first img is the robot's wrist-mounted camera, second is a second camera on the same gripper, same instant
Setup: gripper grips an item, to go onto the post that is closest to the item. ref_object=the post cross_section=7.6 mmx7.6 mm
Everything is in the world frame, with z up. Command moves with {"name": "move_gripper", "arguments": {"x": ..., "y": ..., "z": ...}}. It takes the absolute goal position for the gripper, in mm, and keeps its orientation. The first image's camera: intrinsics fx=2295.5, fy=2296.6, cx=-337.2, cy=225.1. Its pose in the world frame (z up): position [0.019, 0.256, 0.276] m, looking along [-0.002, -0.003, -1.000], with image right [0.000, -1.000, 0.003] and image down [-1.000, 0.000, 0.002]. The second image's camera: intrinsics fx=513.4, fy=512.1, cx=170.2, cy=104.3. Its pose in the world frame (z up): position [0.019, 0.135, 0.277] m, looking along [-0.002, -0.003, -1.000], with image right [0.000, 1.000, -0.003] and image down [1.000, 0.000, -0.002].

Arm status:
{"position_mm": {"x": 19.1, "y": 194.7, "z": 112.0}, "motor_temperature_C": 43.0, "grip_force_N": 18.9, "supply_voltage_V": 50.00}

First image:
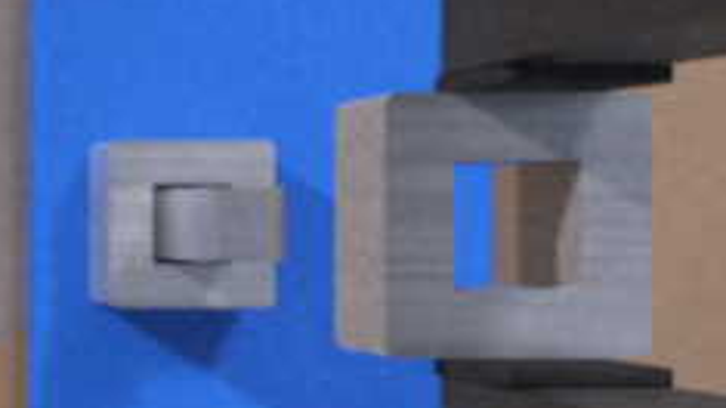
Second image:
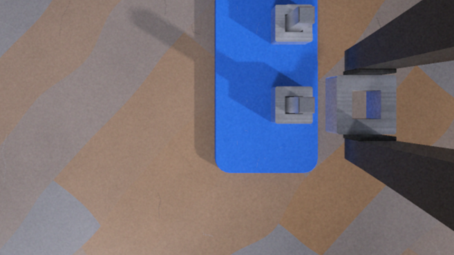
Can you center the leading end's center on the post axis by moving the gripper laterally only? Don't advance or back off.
{"name": "move_gripper", "arguments": {"x": 19.1, "y": 194.9, "z": 112.0}}

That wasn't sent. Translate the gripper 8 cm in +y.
{"name": "move_gripper", "arguments": {"x": 19.1, "y": 274.7, "z": 112.0}}
